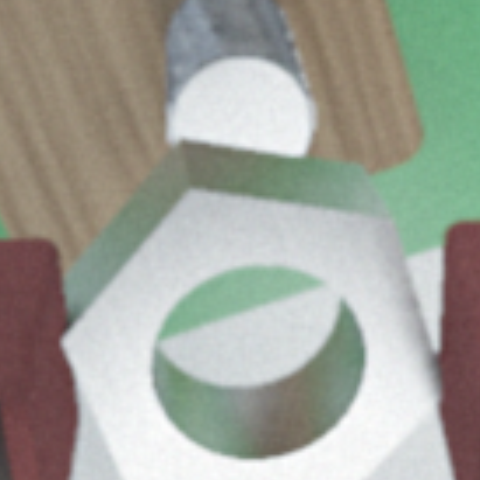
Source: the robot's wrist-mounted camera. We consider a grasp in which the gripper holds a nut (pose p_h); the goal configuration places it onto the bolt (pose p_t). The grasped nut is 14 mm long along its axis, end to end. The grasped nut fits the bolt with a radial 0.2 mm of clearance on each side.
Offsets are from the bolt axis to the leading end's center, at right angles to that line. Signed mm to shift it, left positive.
-2 mm

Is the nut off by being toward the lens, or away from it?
Away from the lens, 1 mm.

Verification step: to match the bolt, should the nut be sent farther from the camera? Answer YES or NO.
NO

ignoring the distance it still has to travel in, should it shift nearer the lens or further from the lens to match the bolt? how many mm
nearer the lens, 1 mm

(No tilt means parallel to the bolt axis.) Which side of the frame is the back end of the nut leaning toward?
Right

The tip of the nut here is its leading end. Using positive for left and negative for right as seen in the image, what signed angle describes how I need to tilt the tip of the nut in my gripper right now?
-2.8°

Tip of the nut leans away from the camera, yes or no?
Yes

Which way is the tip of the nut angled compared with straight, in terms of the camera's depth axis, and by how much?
Away from the camera, 3.4°

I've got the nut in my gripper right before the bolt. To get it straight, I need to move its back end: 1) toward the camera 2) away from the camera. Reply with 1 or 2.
2
